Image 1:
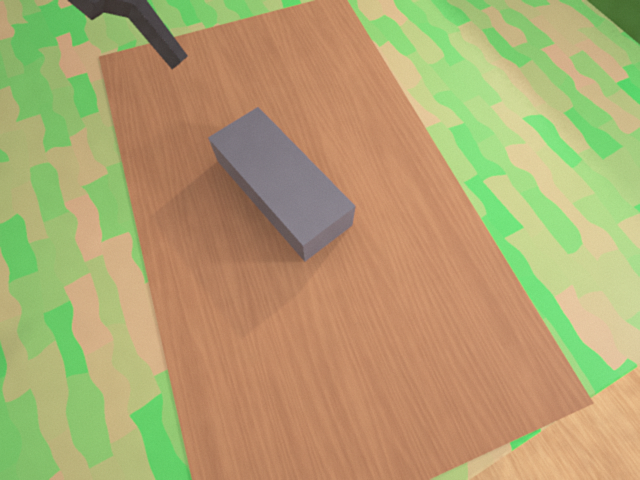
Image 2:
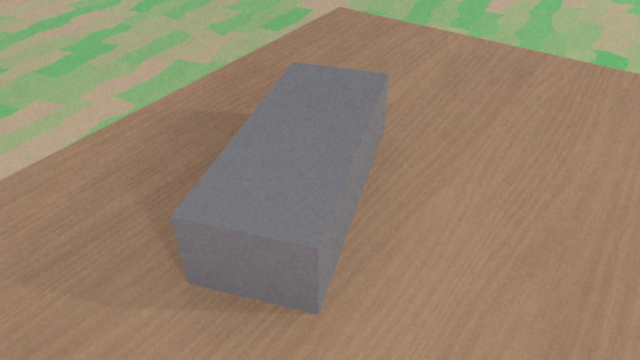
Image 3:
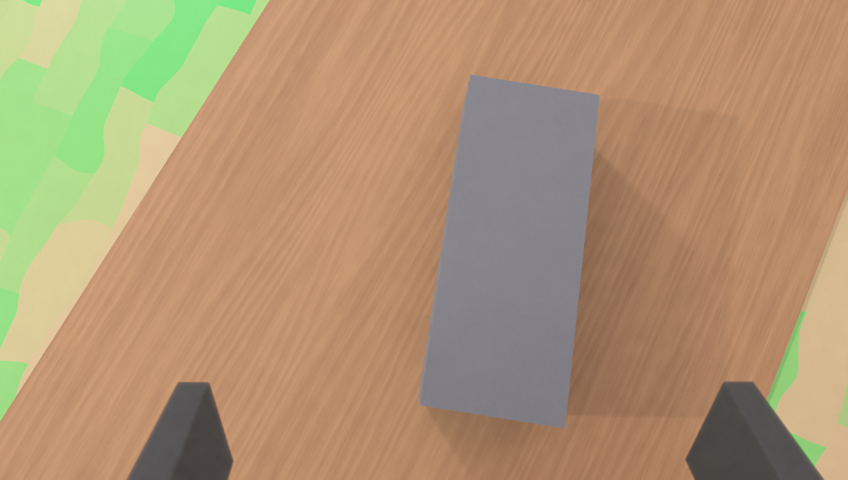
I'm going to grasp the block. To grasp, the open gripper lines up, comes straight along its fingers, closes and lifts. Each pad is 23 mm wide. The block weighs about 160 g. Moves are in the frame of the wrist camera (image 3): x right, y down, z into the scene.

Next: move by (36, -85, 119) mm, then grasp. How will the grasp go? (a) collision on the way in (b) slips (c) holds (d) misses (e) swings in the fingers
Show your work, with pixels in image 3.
Open fingertips: (422, 109) and (639, 111)
Their height above the table: 14 mm
Way in: clear.
The fingers overlap it by 36 mm from their tips.
Width at the pads: 54 mm
Once gripped, the pads press on it head-on.
Weight: about 160 g
Center of mass: (506, 248)
The pads can hold that.
Answer: c

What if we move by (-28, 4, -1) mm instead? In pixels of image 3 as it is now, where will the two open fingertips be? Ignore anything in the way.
(64, 449) and (552, 447)

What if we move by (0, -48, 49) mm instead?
(290, 184) and (610, 186)

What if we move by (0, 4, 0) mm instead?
(222, 448) and (702, 446)

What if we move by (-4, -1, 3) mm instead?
(204, 415) and (672, 413)

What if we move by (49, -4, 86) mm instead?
(462, 326) and (717, 326)

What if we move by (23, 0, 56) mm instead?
(376, 357) and (681, 357)
